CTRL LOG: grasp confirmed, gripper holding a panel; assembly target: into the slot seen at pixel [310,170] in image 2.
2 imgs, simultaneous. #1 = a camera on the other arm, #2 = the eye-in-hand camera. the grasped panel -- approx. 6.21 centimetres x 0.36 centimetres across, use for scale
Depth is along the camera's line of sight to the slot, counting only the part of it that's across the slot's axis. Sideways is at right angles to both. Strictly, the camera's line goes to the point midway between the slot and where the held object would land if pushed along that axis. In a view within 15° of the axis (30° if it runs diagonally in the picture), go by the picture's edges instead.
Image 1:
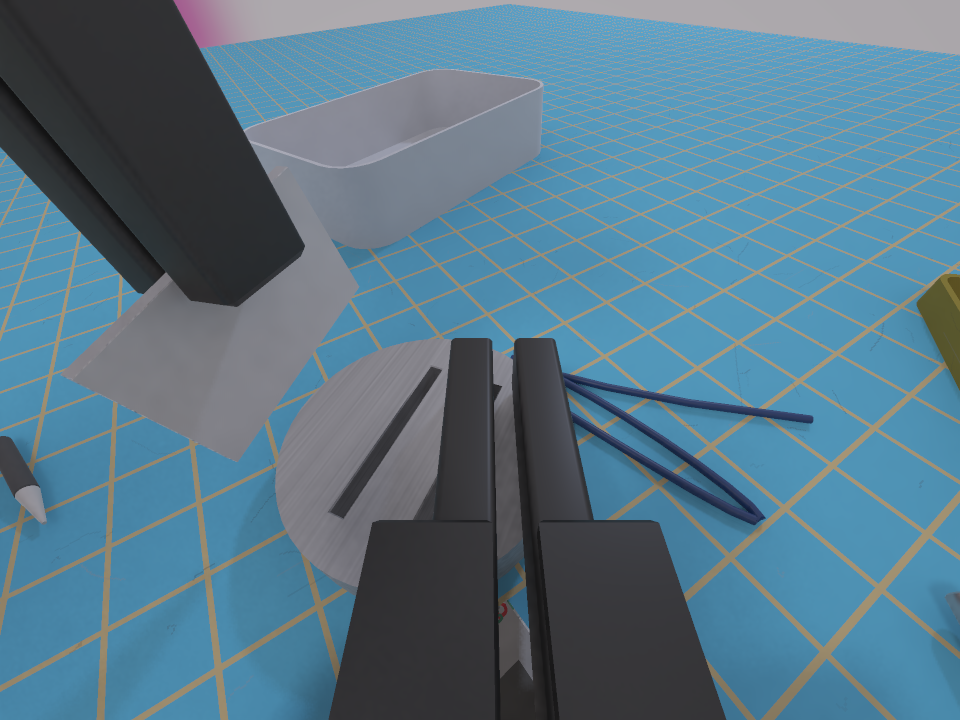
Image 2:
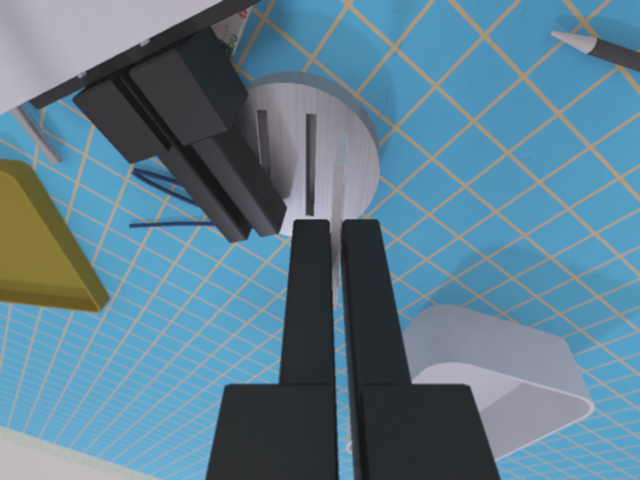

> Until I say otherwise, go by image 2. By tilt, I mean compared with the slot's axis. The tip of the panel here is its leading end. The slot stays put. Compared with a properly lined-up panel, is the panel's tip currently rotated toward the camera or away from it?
The tip is rotated 11° away from the camera.
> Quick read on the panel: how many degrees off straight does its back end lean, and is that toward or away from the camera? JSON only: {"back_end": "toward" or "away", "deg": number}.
{"back_end": "toward", "deg": 11}
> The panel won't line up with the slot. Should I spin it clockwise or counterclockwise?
Spin it 2° clockwise.
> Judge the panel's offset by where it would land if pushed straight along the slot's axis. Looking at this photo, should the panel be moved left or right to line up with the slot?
It should be moved left.
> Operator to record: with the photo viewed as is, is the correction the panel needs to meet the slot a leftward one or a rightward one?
Leftward
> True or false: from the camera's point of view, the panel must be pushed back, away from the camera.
True
